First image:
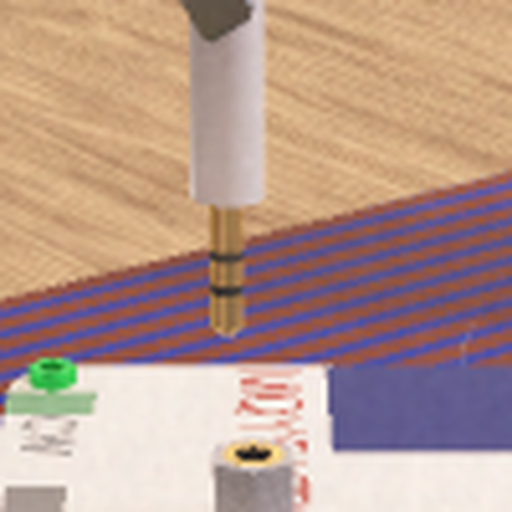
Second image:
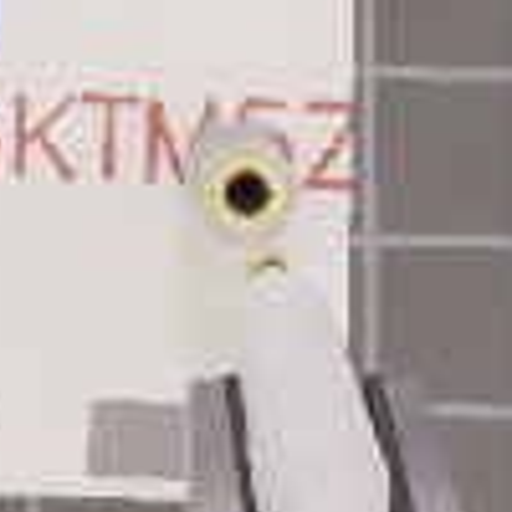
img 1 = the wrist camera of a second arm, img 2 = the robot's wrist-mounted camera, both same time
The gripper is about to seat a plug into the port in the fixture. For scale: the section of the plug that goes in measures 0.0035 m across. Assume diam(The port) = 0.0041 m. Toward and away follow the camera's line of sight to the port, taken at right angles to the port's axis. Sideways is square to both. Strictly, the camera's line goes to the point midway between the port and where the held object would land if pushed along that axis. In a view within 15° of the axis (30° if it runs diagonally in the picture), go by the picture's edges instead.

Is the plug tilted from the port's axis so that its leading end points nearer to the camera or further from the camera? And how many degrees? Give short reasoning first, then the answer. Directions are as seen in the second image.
If it were straight, the plug would be seen about 17° from end-on
It's seen about 15° from end-on
Its rear end leans 17 - 15 = 2° nearer to the camera, so its leading end points further from the camera
Answer: 2° further
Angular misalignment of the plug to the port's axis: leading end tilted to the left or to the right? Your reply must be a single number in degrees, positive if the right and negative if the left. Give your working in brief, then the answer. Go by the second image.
Leading end at [267, 269]
30 mm back along its center line: [299, 397]
If it were straight, that would be at [326, 402]
The difference has a component of 22.7 px to the left
At about 15.51 px/mm, that's 22.7 / 15.51 = 1.5 mm
Its rear end leans asin(1.5 / 30) = 3° that way, so its leading end points to the right
Answer: 3
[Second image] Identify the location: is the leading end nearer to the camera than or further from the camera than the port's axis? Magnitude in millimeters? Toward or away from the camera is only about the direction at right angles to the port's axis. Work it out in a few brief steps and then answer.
The second image: leading end at [267, 269], port at [247, 193]
The first image: leading end at [227, 331], port at [253, 454]
Let g be the gap along the axis, d the offset away from the second image's camera, and s the offset to the right in the second image
s ≈ -1.2 mm
In the second image it looks 6.0 mm out along the axis: 0.26 g + 0.97 d + 0.01 s = 6.0
In the first image it looks 12.8 mm out along the axis: 0.92 g - 0.17 d - 0.34 s = 12.8
Solving: g = 13.9 mm, d = 2.5 mm
Answer: 2.5 mm further
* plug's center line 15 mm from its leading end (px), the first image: [226, 187]
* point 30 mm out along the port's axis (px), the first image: [252, 178]
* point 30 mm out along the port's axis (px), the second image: [295, 294]
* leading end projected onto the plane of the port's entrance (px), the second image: [247, 225]
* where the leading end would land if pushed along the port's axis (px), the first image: [228, 454]
